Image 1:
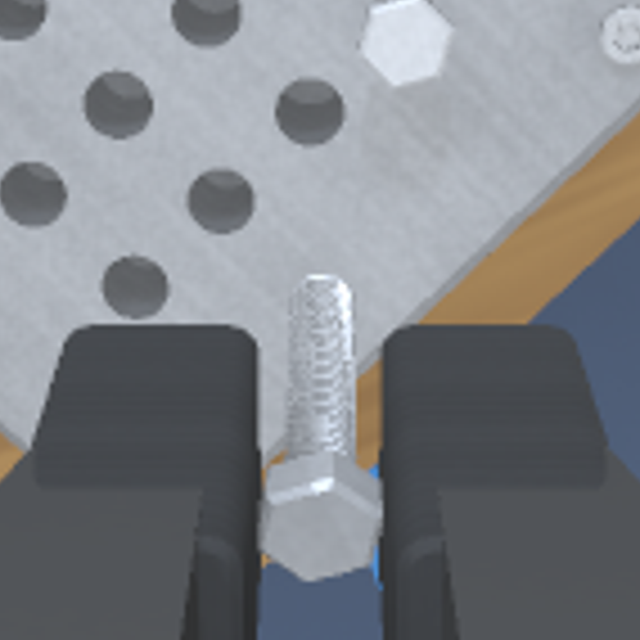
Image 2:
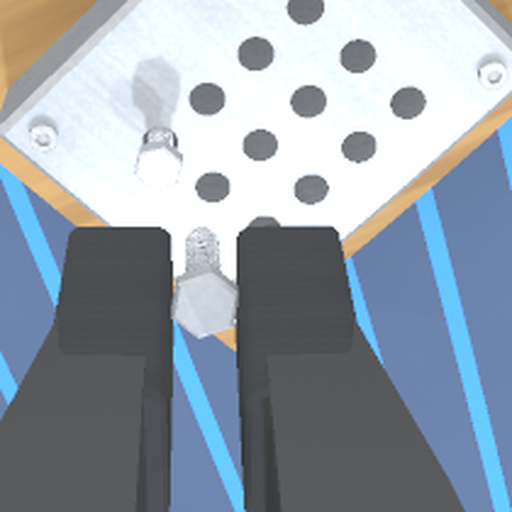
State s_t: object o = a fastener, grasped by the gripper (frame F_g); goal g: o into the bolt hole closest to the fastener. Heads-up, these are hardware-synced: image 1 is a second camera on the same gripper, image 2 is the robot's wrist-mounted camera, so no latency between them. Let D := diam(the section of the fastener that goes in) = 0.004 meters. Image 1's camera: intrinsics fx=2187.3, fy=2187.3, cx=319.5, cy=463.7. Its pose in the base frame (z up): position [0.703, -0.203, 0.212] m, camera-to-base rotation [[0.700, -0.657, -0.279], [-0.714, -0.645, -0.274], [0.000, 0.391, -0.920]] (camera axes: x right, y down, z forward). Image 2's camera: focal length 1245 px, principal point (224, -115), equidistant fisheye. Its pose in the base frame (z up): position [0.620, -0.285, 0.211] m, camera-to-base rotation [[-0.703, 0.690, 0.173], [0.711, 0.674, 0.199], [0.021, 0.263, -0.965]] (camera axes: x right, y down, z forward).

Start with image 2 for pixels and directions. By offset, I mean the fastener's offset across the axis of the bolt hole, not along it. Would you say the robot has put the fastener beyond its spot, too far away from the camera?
No

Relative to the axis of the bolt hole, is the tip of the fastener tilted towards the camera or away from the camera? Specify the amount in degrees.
15 deg away

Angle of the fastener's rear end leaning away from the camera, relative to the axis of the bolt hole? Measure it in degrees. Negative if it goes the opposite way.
-15

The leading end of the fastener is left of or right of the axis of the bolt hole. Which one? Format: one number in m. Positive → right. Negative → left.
-0.0009

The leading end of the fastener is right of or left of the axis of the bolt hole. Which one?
Left
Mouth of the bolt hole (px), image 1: (310, 112)
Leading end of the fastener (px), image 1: (323, 300)
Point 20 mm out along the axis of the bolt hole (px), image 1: (308, 183)
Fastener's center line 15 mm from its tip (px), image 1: (320, 453)
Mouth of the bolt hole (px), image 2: (207, 99)
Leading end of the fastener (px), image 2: (202, 242)
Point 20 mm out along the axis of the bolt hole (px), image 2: (208, 163)
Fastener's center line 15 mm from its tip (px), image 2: (203, 284)
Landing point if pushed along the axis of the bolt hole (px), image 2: (200, 91)
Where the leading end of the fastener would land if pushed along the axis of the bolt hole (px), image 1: (322, 126)

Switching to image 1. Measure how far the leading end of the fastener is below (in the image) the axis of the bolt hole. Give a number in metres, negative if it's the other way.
0.0012

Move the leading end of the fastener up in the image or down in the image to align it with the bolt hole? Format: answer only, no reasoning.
Up

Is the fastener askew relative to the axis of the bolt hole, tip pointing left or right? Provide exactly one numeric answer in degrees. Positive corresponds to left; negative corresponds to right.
-1
